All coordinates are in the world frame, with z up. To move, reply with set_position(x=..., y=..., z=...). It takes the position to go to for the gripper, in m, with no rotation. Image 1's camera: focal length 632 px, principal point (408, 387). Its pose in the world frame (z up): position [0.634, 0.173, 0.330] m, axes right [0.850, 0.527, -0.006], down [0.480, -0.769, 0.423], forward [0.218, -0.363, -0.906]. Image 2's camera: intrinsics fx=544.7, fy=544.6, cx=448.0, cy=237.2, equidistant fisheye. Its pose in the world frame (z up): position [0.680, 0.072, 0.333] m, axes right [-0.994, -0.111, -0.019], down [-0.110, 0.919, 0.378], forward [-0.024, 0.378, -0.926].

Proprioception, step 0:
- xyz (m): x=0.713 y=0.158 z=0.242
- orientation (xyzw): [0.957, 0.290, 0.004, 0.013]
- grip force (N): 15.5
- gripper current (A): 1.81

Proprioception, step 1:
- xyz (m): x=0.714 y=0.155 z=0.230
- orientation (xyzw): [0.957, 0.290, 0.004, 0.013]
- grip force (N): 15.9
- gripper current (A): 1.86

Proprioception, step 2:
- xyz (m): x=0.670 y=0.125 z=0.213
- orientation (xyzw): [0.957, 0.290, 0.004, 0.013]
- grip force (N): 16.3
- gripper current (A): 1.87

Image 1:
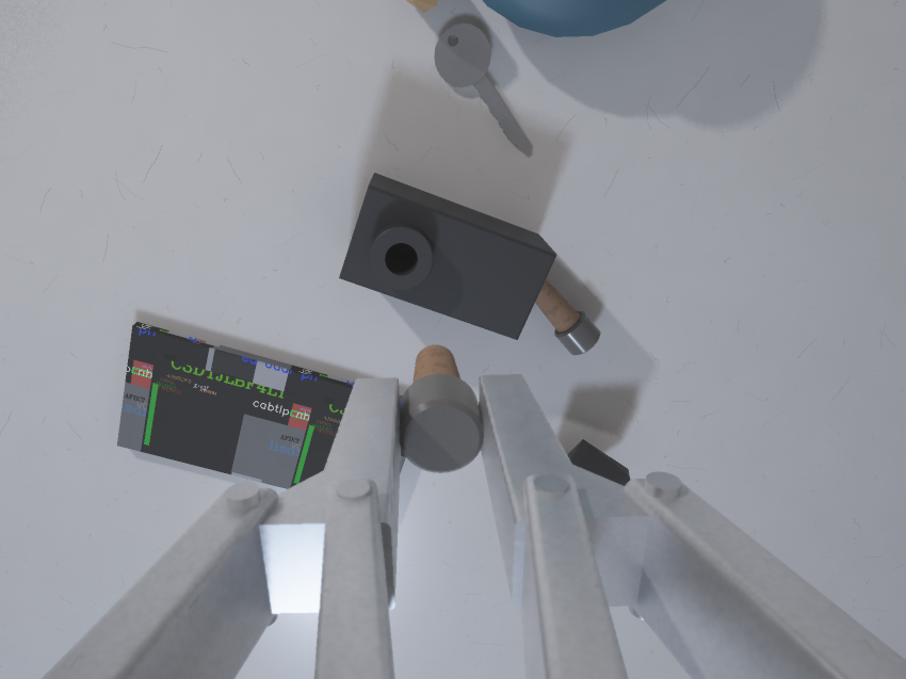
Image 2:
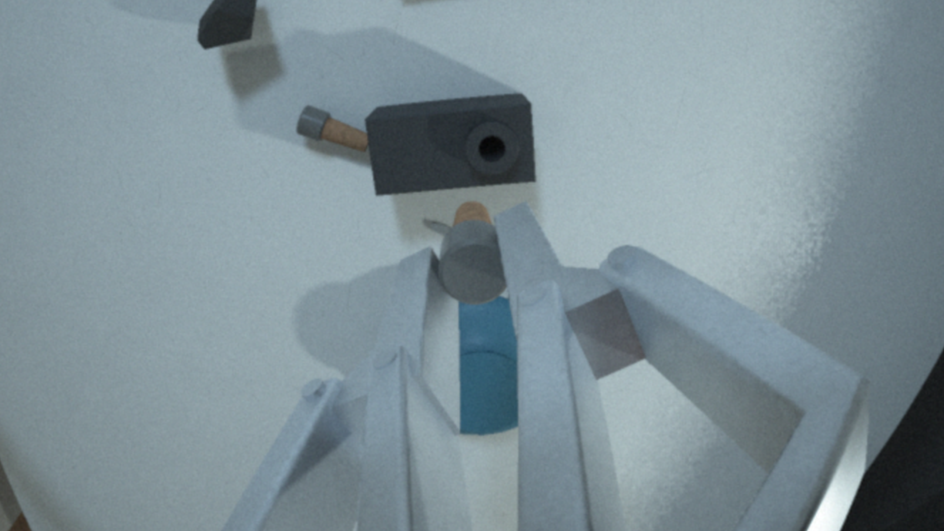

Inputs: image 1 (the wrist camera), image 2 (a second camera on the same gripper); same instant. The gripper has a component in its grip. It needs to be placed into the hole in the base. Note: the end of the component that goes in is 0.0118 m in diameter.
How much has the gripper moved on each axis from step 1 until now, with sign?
x=-0.044 y=-0.030 z=-0.017
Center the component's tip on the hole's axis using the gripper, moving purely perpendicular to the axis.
set_position(x=0.659, y=0.124, z=0.213)
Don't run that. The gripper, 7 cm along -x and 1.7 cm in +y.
set_position(x=0.600, y=0.142, z=0.213)
